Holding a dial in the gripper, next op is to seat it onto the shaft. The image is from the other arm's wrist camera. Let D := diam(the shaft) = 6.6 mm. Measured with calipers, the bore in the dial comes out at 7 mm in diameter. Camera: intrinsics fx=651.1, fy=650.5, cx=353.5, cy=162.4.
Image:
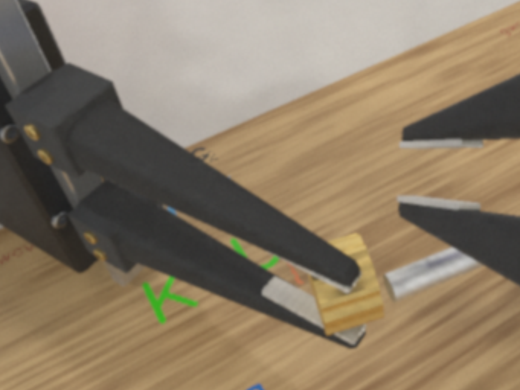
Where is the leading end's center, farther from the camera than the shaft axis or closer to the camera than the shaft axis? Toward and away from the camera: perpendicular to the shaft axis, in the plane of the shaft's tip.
farther
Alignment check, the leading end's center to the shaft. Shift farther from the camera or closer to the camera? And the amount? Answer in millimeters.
closer, 3 mm
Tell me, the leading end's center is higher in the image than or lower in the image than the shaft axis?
higher
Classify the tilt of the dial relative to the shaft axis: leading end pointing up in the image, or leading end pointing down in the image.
down
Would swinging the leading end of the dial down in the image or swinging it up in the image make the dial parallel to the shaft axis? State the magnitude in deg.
up, 4.3°
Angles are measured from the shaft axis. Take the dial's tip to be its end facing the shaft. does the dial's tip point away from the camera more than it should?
no
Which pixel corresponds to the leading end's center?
(369, 275)
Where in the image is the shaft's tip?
(389, 288)
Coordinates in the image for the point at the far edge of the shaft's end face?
(386, 289)
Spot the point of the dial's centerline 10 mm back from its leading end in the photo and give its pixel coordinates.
(327, 288)
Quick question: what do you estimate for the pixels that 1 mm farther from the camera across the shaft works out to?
1.0
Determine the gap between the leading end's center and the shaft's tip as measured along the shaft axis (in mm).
2 mm
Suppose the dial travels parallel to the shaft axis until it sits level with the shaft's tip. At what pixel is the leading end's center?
(379, 271)
